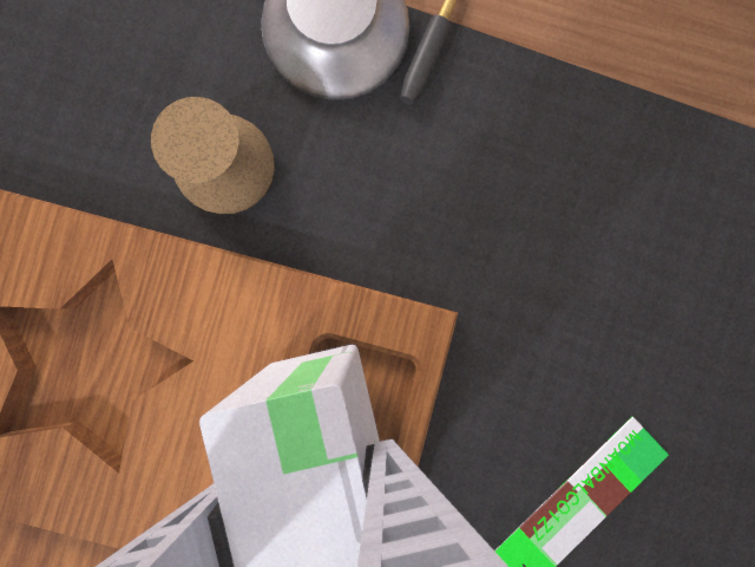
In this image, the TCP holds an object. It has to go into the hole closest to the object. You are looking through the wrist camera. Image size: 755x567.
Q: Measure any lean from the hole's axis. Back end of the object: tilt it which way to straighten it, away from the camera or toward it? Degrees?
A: Toward the camera, 3°

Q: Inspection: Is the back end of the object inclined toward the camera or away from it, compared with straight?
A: The back end is inclined 3° away from the camera.

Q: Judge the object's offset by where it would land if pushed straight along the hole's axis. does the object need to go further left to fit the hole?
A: no

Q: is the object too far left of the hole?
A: yes

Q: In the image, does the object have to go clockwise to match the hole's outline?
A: Yes.

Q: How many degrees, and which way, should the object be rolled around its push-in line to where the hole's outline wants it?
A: 28° clockwise.

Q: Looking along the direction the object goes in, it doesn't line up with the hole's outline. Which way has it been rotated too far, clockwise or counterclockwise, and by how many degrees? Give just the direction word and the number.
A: counterclockwise 28
